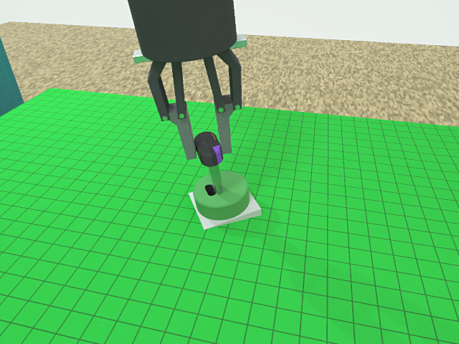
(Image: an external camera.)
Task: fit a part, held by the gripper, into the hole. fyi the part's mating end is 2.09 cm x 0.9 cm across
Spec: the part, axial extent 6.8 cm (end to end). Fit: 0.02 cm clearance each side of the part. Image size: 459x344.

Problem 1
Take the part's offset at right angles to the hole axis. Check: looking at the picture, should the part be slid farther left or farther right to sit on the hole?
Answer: Farther left

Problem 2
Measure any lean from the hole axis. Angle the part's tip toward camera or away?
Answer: toward

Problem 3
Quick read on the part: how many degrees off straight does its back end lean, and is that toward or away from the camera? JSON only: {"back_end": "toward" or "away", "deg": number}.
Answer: {"back_end": "toward", "deg": 7}

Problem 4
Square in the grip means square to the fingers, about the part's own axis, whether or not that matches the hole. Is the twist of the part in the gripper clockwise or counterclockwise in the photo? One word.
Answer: counterclockwise

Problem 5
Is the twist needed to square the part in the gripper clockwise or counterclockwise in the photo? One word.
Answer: clockwise
